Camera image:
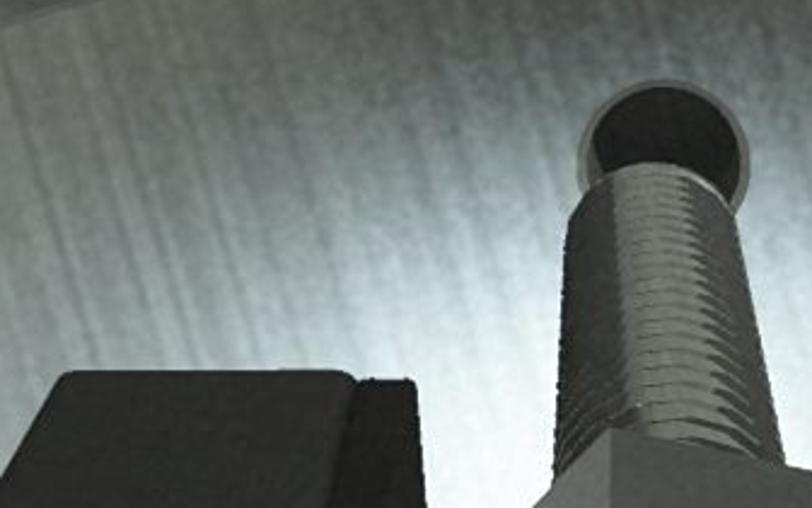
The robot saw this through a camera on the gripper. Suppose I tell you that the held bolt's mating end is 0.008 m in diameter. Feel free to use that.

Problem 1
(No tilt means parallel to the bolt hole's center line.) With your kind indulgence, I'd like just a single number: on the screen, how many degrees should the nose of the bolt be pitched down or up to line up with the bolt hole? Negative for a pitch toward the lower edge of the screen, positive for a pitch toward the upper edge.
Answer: -5°
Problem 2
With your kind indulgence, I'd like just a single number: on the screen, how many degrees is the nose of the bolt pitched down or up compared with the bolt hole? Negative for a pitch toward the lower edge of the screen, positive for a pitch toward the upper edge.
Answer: +5°
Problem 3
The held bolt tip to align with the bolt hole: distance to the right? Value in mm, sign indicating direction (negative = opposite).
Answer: 0.3
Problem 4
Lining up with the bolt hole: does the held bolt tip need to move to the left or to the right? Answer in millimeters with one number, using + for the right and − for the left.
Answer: 0.3
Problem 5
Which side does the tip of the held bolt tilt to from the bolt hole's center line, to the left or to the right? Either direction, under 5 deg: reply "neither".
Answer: neither
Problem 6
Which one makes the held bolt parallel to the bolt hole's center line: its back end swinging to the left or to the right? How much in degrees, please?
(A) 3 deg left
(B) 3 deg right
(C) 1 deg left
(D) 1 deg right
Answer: A
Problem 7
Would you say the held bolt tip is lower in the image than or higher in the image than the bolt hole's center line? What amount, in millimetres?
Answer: higher, 1.2 mm
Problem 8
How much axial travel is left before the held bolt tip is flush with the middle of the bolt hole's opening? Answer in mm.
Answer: Unclear when looking along the axis: roughly 17 to 28 mm. A side view would help.
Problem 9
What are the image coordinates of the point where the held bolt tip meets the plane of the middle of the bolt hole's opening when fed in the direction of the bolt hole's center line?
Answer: [658, 145]
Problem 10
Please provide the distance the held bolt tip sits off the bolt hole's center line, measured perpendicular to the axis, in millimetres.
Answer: 1.2 mm
